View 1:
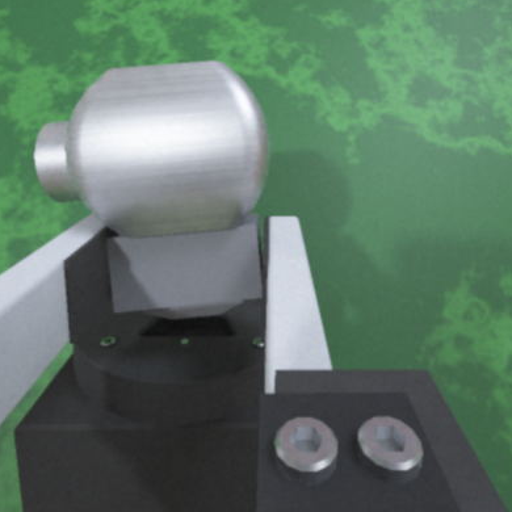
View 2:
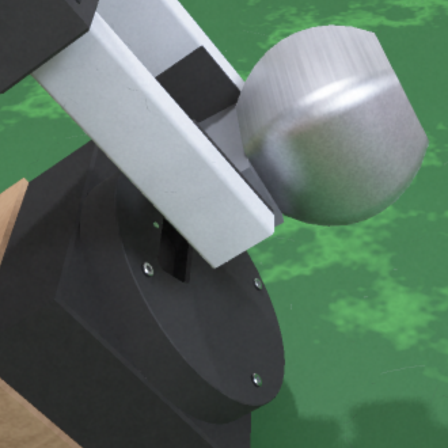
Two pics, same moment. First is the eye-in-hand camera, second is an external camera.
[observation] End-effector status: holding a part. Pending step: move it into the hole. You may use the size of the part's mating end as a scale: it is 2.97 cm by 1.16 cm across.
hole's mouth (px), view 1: [190, 324]
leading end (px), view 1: [197, 312]
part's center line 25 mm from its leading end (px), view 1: [189, 232]
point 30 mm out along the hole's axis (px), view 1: [189, 242]
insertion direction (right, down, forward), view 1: [-0.03, 0.98, 0.19]
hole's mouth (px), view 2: [176, 247]
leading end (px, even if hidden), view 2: [178, 202]
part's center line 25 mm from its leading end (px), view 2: [252, 163]
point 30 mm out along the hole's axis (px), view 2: [254, 199]
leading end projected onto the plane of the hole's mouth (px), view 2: [143, 224]
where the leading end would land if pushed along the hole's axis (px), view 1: [198, 352]
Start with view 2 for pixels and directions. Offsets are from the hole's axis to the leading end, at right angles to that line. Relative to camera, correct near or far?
Far
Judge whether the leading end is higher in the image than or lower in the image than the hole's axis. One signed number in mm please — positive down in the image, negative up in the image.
-11
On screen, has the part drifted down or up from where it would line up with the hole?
Up
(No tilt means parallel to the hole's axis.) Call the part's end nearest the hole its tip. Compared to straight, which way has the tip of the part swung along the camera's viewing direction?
Toward the camera
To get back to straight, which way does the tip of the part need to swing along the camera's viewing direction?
Away from the camera
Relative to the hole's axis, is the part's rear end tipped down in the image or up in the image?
down
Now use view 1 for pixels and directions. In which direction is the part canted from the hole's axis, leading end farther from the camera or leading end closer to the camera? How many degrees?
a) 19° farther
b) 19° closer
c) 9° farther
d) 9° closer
d
